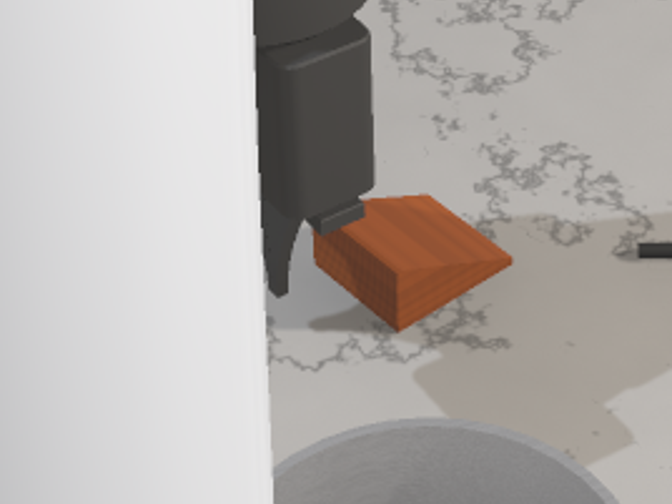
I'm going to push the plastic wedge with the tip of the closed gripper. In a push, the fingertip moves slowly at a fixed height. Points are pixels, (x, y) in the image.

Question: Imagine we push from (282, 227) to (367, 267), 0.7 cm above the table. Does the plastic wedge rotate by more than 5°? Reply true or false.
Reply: true
